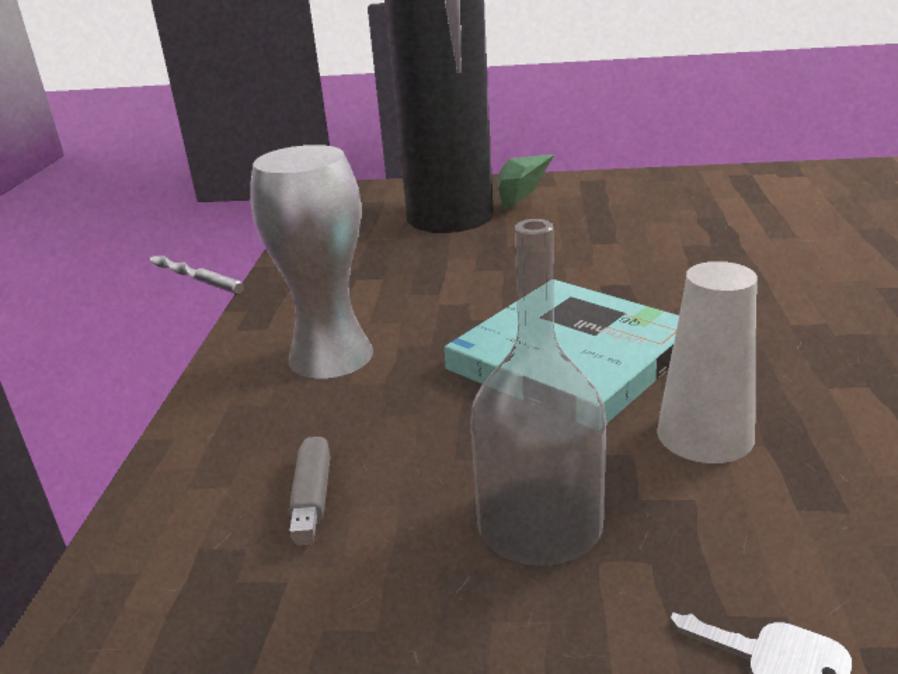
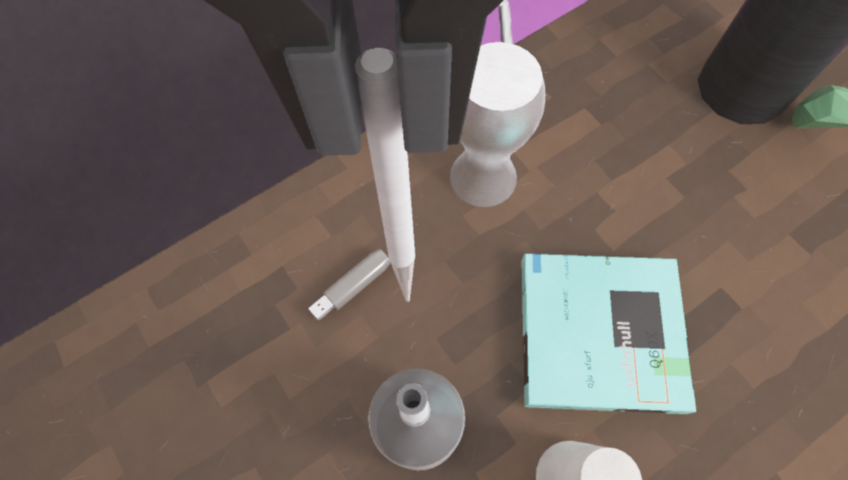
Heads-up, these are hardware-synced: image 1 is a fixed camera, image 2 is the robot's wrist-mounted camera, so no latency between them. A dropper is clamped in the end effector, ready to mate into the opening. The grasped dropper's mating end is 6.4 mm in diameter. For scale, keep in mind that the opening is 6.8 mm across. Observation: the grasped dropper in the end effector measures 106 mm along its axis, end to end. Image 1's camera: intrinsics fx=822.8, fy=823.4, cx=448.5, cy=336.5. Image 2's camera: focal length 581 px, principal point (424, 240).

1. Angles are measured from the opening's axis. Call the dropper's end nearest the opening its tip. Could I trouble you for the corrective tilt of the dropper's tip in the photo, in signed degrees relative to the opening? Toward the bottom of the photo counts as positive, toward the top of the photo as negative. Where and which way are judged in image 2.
-3°

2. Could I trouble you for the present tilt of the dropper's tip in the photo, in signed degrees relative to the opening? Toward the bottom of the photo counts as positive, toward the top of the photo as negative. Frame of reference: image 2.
+3°

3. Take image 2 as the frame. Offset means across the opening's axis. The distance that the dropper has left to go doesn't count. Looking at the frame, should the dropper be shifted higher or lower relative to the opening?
Lower

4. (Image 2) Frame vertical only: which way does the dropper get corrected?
Toward the bottom
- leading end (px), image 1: (459, 72)
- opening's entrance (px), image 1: (533, 225)
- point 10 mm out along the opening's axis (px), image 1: (533, 193)
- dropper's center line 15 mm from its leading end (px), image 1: (454, 17)
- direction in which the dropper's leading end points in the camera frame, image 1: [0.11, 0.88, 0.46]
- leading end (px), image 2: (407, 299)
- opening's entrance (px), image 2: (411, 398)
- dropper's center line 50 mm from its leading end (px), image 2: (398, 229)
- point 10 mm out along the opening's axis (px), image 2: (410, 394)
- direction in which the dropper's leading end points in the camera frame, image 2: [0.02, 0.42, 0.91]
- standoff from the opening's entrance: 42.1 mm
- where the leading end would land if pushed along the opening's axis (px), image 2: (411, 331)
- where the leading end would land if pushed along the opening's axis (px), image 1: (467, 211)

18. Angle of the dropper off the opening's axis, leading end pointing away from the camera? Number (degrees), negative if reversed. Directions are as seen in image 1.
-1

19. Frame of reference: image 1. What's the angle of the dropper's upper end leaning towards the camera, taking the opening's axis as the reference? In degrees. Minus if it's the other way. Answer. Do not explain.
-1

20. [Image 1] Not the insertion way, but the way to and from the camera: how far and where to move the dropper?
14.7 mm closer to the camera
